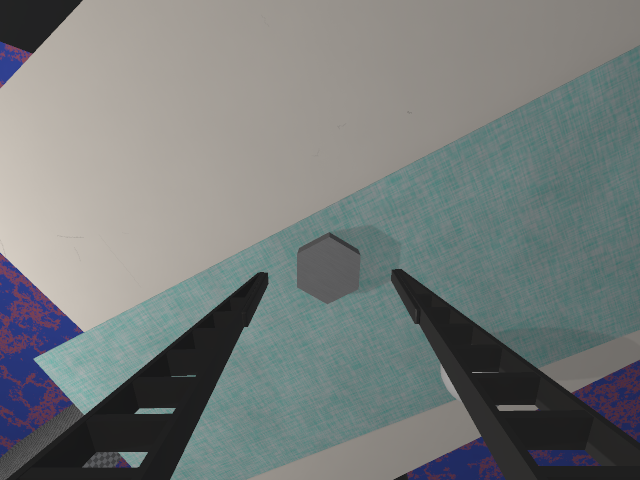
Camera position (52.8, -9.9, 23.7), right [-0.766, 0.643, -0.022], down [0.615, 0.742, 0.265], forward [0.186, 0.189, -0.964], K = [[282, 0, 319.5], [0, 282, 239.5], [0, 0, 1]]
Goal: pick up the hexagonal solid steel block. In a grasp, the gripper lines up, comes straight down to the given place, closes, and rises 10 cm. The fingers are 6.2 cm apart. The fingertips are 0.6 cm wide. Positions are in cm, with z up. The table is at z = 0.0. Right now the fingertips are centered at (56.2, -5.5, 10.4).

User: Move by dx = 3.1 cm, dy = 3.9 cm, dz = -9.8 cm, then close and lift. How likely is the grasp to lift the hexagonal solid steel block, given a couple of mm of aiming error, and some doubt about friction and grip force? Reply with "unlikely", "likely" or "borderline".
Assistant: borderline

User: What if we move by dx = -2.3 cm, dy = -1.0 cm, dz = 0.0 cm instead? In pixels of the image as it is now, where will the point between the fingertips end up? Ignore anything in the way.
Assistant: (352, 232)

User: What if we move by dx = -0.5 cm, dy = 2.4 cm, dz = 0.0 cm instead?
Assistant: (366, 304)
